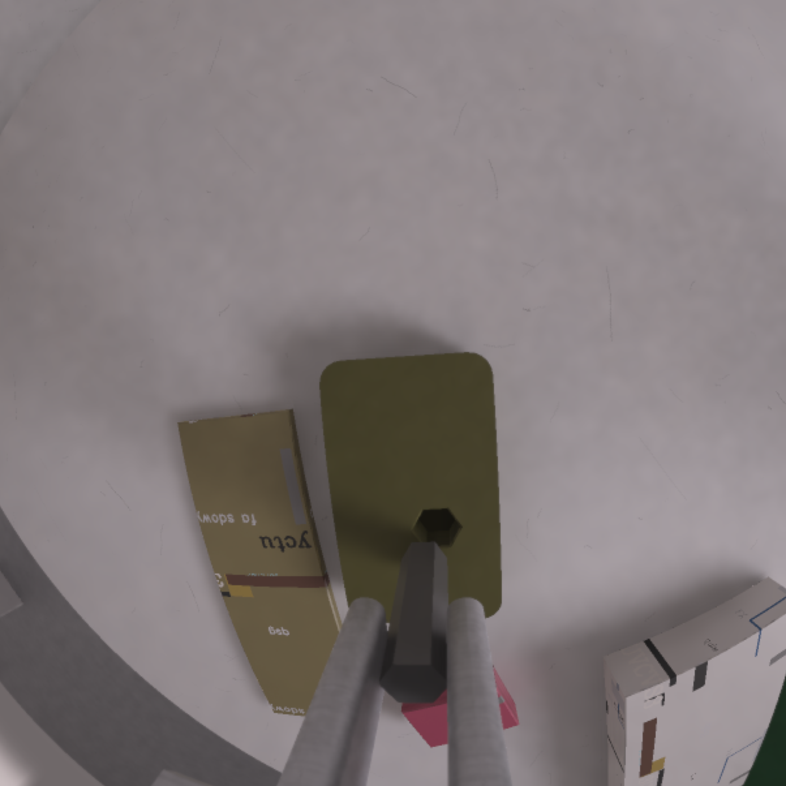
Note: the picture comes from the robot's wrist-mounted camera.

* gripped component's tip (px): [424, 558]
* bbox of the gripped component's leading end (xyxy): [402, 541, 445, 575]
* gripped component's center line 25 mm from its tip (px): [420, 603]
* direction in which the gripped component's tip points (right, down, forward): [0.00, -0.03, 1.00]
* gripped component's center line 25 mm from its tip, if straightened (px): [420, 601]
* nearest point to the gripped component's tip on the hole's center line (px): [436, 532]
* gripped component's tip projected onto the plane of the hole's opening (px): [424, 554]
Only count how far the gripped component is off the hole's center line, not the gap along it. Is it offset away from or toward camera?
Away
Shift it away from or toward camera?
Toward
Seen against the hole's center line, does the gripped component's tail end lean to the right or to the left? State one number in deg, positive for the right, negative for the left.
0
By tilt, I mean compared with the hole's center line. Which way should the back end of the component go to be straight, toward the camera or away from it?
Toward the camera, by 2°.
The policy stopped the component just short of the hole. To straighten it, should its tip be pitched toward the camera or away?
Its tip should be pitched away from the camera.
